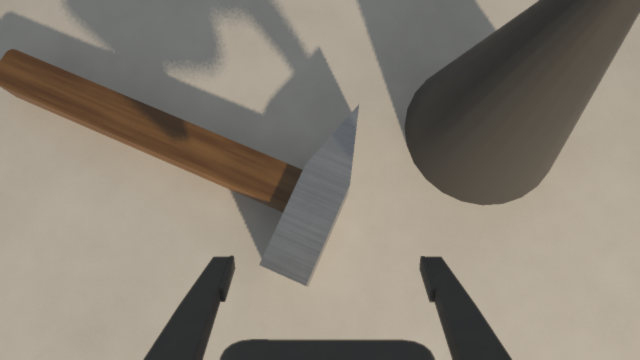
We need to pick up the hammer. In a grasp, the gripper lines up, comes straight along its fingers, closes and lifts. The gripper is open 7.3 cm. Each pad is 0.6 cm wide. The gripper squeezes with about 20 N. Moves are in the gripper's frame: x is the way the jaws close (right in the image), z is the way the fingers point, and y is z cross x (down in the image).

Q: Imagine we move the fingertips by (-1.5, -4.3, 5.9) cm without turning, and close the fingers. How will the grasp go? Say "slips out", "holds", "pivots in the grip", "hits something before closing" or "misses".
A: misses

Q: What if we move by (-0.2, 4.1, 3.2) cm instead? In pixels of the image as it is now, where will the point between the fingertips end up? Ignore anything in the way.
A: (322, 290)

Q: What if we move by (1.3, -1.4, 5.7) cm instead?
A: (353, 169)
